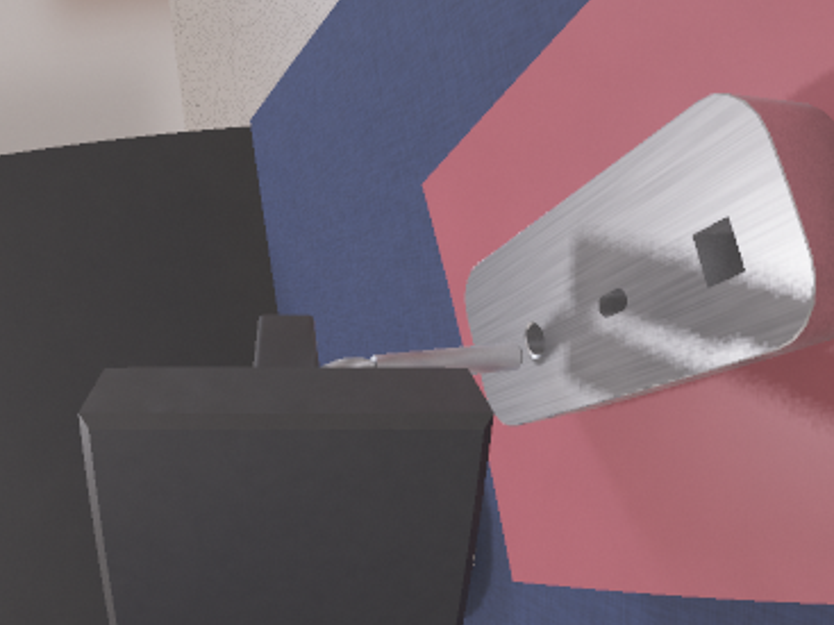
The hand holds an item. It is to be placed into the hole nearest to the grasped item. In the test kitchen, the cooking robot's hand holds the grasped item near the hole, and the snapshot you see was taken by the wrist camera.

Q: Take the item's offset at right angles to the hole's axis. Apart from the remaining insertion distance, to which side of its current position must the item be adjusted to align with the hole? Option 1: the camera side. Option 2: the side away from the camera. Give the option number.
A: 1

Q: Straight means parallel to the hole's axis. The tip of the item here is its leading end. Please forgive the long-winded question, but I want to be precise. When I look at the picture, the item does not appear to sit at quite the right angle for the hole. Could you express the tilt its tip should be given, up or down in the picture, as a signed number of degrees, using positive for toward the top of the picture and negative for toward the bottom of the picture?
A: +4°

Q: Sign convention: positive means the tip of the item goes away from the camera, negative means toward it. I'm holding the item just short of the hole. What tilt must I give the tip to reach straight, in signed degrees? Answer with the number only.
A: 8

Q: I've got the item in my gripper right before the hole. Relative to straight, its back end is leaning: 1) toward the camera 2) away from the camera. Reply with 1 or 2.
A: 2

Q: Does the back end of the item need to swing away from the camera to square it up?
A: No

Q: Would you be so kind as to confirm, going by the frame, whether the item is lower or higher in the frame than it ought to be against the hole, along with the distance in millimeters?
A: Lower, 3 mm

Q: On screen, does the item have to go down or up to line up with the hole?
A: Up
